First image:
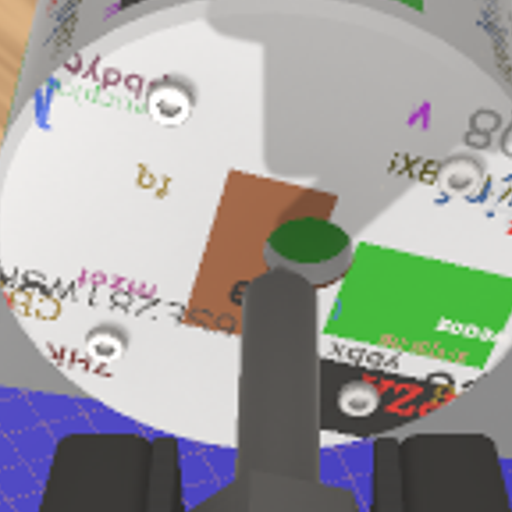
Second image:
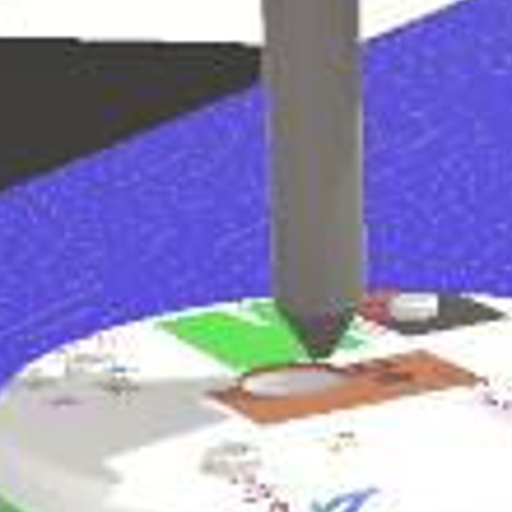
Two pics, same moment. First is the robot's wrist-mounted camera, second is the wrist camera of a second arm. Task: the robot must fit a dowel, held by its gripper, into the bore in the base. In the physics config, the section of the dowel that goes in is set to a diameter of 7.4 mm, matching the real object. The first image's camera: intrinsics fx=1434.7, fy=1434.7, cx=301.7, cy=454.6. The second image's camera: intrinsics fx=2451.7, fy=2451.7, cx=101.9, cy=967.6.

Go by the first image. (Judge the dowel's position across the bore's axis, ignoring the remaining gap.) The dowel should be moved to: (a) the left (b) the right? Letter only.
b
